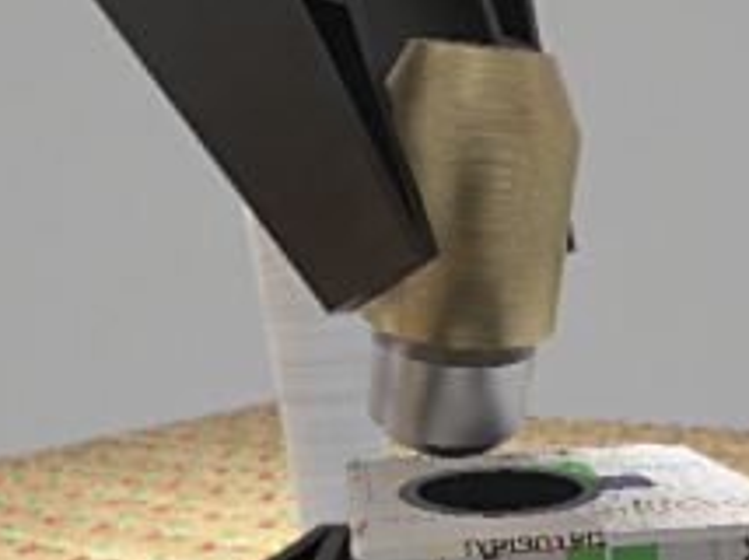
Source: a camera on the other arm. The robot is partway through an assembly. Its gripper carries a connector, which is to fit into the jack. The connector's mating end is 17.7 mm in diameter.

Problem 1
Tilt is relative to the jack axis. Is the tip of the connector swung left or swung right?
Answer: It's swung left.
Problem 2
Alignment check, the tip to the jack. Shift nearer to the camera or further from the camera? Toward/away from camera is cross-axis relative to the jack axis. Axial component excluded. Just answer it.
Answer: nearer
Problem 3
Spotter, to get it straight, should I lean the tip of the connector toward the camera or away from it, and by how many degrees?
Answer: Toward the camera, 14°
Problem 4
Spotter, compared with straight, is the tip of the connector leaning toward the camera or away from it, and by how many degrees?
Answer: Away from the camera, 14°
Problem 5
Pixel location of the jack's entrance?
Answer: (499, 489)
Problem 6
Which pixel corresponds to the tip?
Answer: (444, 433)
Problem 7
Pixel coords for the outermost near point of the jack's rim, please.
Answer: (503, 511)
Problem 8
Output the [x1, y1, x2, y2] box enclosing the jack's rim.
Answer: [415, 470, 583, 511]
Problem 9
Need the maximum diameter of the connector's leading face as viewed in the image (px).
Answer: 110
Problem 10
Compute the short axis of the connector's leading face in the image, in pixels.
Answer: 46
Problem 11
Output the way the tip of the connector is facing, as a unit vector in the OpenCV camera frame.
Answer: [-0.11, 0.91, 0.40]
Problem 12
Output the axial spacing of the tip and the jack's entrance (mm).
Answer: 5
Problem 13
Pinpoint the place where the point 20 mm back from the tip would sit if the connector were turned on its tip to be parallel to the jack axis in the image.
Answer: (439, 253)
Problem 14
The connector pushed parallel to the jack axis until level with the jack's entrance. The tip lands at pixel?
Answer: (446, 476)
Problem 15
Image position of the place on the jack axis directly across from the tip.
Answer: (498, 443)
